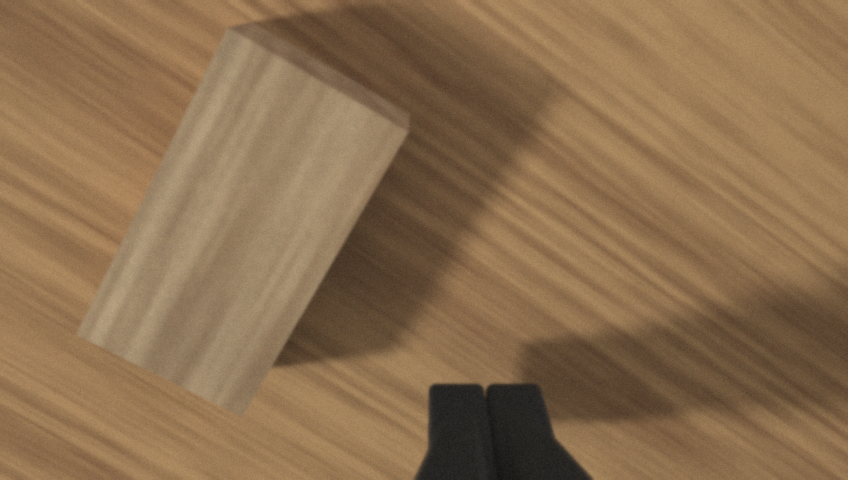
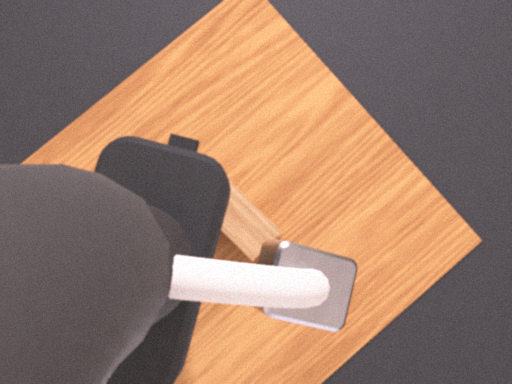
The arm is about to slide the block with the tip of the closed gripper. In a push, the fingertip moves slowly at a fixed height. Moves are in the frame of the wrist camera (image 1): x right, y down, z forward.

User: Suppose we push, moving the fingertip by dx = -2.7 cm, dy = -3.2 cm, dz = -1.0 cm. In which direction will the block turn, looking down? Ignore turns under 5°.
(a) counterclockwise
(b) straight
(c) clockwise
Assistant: a

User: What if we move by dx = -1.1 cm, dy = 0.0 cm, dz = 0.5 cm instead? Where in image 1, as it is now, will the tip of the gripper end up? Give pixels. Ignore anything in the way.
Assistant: (410, 417)

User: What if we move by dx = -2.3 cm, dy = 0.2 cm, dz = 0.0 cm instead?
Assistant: (336, 438)

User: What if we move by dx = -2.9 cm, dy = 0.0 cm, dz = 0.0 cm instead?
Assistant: (296, 425)
